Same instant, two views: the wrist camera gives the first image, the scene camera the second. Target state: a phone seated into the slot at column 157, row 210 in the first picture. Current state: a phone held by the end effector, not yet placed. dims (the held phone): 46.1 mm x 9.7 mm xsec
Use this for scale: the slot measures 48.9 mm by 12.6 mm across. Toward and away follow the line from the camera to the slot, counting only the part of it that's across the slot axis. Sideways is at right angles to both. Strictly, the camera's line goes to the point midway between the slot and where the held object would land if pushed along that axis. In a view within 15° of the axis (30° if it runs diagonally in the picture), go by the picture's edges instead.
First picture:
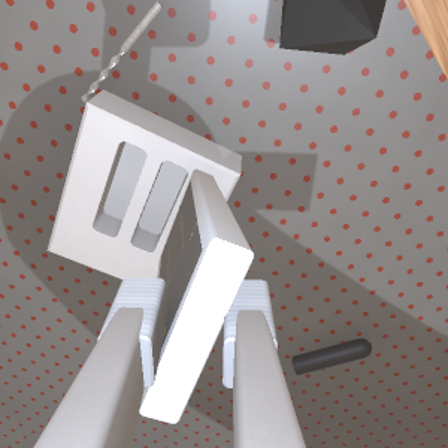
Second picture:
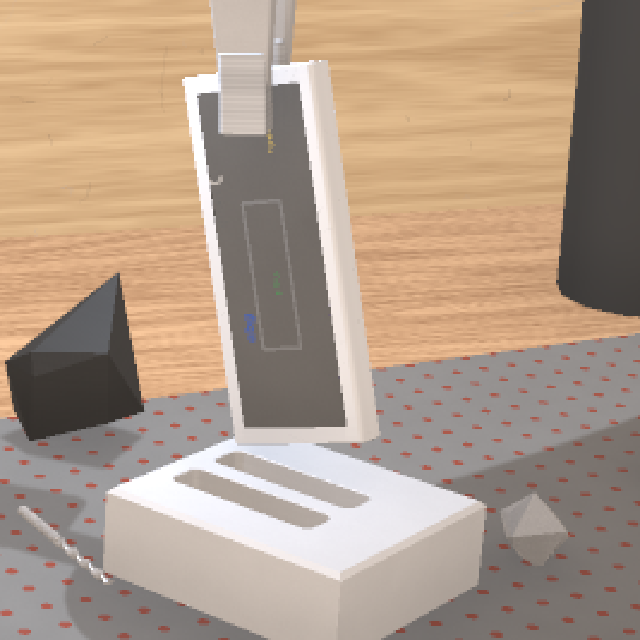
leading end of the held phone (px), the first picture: (185, 219)
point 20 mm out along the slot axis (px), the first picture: (149, 231)
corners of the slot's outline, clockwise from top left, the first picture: (163, 159), (189, 171), (152, 254), (129, 244)
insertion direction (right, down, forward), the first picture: [0.05, -0.57, 0.82]
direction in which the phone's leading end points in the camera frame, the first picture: [-0.10, -0.35, 0.93]
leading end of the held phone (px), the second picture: (306, 440)
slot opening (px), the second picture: (292, 478)
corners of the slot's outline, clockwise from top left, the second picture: (211, 460), (238, 449), (374, 497), (349, 509)
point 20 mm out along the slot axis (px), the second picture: (296, 413)
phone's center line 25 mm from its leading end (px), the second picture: (294, 356)
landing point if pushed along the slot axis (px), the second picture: (305, 461)
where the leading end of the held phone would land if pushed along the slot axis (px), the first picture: (187, 212)

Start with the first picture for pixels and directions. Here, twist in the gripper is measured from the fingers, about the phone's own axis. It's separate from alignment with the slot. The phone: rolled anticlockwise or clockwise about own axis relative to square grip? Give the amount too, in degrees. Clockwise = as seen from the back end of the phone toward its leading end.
22° clockwise

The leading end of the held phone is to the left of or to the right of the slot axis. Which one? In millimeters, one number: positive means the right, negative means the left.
13.7

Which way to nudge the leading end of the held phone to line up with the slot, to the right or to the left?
left

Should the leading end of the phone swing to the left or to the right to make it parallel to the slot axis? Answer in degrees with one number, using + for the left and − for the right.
-3

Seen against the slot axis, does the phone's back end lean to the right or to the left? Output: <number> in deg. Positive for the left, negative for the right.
-3

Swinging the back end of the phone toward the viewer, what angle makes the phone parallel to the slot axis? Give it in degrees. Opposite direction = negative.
-16

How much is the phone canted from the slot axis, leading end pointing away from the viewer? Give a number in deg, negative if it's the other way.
16

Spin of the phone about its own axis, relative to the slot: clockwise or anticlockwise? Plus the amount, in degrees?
2° anticlockwise
